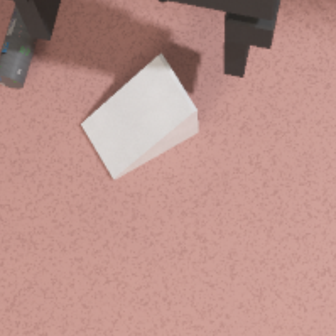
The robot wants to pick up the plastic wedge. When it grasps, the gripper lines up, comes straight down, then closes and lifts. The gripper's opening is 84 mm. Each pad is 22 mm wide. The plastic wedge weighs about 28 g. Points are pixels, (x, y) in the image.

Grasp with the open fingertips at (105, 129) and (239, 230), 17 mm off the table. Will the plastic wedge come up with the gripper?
No.
